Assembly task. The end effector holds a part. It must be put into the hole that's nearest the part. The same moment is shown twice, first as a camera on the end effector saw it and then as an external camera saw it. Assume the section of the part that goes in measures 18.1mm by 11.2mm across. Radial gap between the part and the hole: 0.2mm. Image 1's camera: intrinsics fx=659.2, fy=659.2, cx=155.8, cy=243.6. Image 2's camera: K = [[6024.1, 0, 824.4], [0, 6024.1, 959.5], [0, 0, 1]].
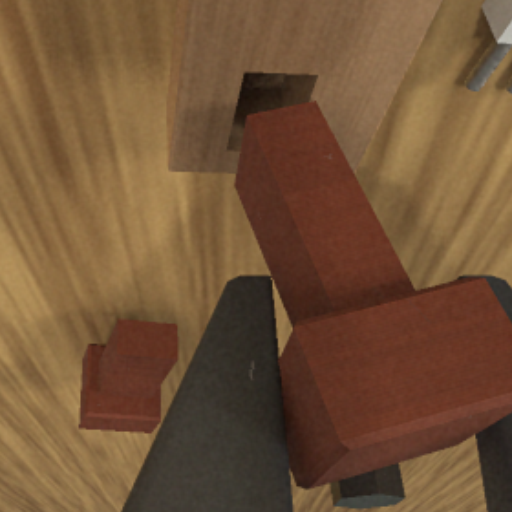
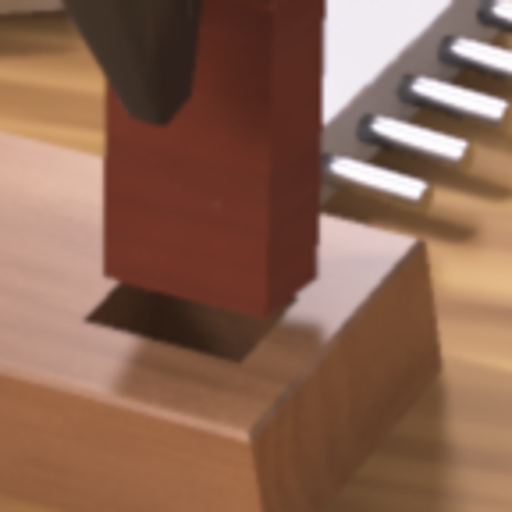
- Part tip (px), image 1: (272, 145)
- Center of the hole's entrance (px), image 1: (269, 115)
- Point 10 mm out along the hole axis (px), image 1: (275, 162)
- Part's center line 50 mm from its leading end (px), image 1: (409, 443)
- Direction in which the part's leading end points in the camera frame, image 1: [-0.26, -0.83, 0.49]
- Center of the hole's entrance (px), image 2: (190, 309)
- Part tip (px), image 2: (210, 277)
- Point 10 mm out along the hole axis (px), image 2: (177, 228)
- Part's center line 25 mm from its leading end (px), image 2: (215, 41)
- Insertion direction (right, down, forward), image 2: [0.06, 0.73, 0.68]
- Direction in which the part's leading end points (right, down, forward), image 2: [-0.07, 0.86, 0.51]
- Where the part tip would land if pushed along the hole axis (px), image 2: (216, 311)
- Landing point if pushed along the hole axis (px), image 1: (269, 126)

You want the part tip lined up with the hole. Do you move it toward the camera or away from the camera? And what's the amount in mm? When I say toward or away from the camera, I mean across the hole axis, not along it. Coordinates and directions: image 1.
Toward, 2.6 mm

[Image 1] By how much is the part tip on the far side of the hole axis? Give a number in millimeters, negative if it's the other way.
+2.6

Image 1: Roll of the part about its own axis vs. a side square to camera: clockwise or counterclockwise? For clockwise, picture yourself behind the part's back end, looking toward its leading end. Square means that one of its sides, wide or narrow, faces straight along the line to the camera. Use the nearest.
Clockwise

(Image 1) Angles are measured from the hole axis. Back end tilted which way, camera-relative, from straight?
Away from the camera.

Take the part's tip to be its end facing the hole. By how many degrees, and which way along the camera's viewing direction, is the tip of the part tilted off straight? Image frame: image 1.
5° toward the camera

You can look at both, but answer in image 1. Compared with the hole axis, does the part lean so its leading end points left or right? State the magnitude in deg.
Left, 14 degrees

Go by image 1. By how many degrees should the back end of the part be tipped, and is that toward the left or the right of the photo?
14°, toward the left.
